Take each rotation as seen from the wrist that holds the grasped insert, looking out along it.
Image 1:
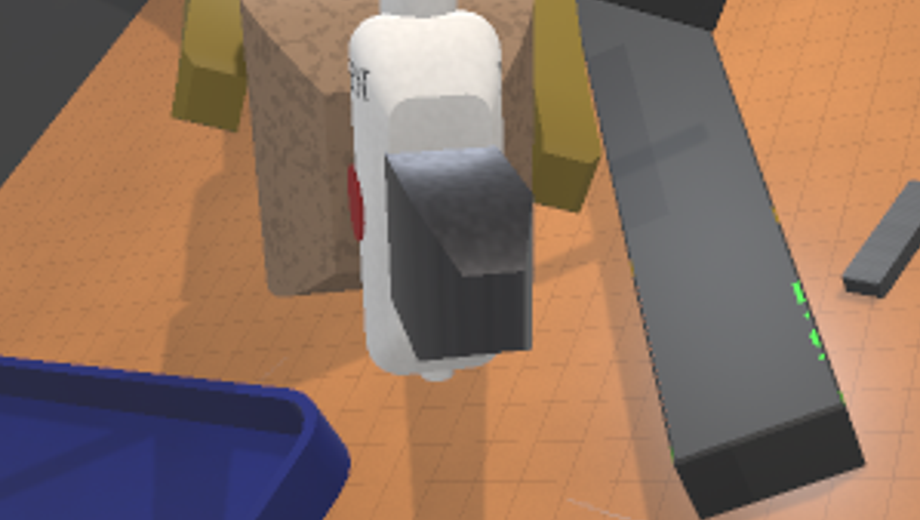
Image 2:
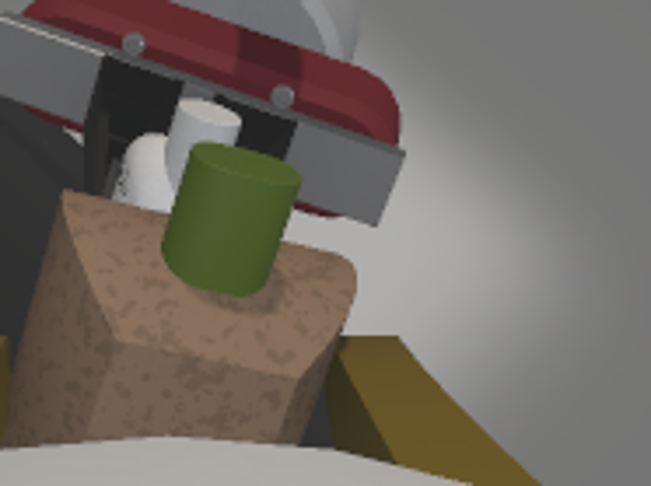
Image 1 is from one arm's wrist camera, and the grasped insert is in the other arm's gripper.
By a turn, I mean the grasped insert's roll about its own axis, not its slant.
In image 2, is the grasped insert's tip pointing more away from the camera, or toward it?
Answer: Away
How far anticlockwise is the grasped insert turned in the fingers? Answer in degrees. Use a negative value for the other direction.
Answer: -16
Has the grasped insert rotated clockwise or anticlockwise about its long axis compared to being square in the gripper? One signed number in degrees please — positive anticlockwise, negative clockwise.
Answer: -16
